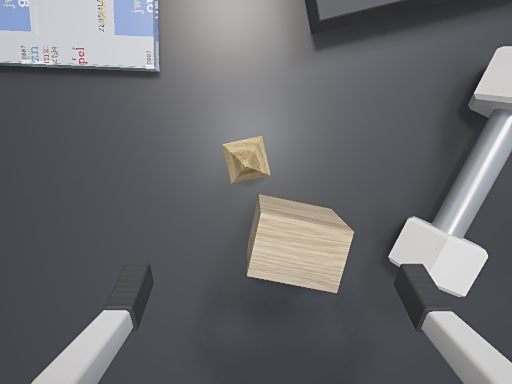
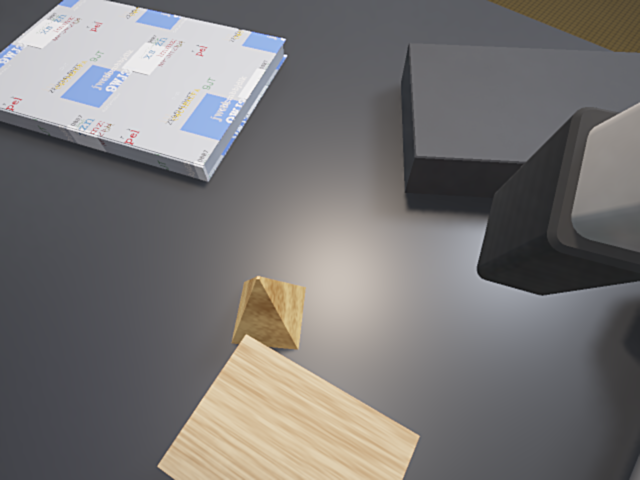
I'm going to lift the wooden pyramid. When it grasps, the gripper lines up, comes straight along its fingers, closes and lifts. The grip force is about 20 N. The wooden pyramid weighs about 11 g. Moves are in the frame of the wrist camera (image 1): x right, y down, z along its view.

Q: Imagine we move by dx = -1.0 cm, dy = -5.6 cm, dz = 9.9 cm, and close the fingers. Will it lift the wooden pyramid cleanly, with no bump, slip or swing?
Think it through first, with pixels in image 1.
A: Open fingertips: (182, 157) and (320, 158)
Their height above the table: 5.3 cm
Way in: clear.
Between the pads: nothing. They close 5.2 cm short of it.
Answer: No.
